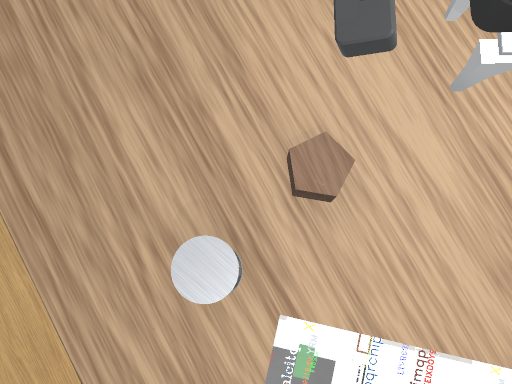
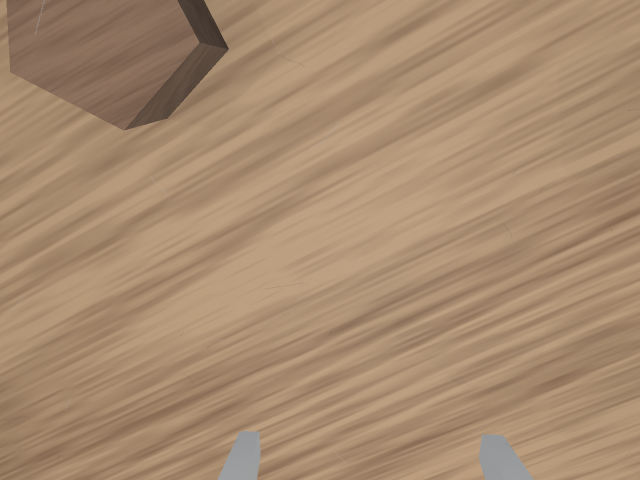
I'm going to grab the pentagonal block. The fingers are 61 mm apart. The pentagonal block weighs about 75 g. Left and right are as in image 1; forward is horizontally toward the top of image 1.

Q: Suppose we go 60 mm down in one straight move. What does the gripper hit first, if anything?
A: Nothing
